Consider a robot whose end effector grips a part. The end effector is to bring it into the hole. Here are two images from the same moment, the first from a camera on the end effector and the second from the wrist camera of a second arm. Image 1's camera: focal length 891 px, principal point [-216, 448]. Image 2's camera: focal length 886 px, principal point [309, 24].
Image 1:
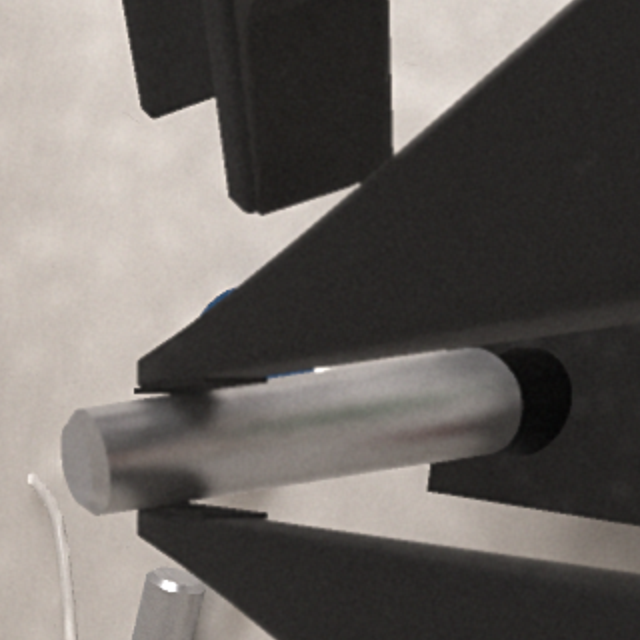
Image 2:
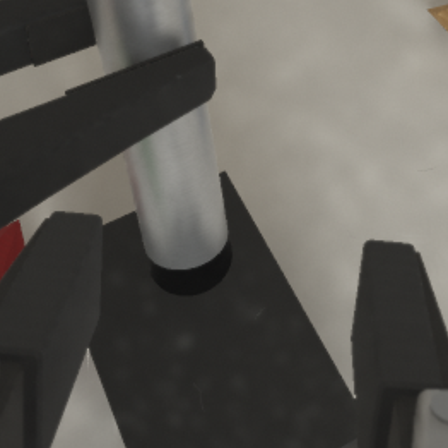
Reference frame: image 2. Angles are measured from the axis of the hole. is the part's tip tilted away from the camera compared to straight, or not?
no
